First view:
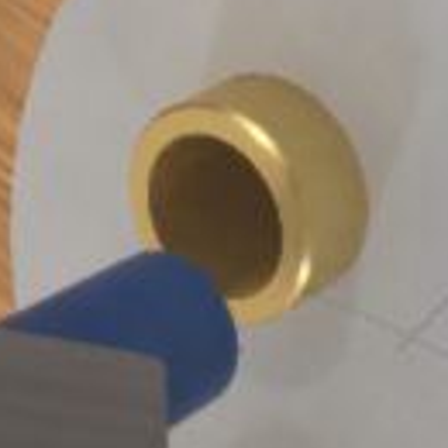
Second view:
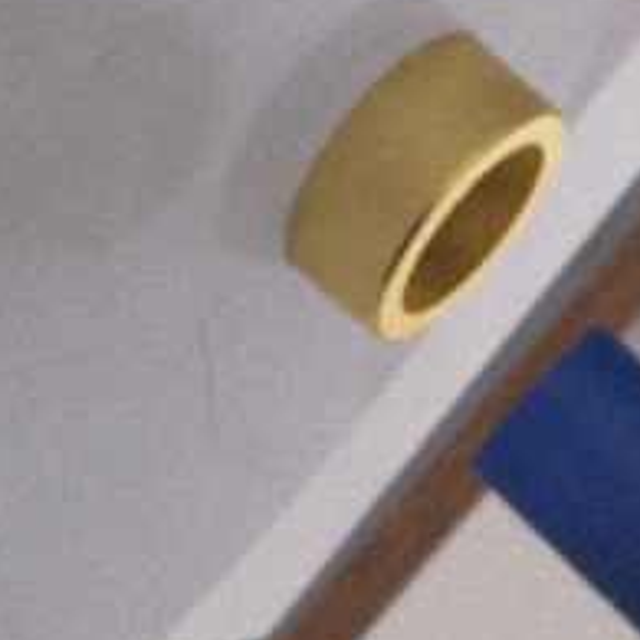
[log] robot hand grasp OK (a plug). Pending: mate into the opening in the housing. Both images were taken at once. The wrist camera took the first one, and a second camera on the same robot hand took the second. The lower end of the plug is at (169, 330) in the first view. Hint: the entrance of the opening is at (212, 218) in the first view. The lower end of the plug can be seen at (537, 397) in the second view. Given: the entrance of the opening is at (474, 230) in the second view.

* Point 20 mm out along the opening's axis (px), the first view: (17, 322)
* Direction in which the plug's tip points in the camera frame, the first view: [0.71, -0.42, 0.56]
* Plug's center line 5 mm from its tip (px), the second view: (599, 456)
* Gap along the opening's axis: 9.7 mm
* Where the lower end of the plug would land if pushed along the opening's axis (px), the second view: (410, 288)
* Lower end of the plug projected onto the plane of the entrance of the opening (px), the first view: (258, 279)

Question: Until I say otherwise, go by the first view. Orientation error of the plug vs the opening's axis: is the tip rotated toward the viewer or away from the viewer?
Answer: Away

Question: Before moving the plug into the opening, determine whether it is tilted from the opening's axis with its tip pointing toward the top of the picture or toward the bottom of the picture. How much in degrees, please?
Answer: 0.0°

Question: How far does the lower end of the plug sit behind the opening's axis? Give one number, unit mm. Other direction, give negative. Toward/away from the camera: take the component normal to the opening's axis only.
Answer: -1.2

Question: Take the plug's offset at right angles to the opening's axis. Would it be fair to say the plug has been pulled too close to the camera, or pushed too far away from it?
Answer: pulled

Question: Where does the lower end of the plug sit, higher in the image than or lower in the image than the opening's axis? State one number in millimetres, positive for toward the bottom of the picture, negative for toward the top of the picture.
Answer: 5.6

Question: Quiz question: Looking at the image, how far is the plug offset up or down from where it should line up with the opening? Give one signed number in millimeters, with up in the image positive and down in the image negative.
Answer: -5.6 mm
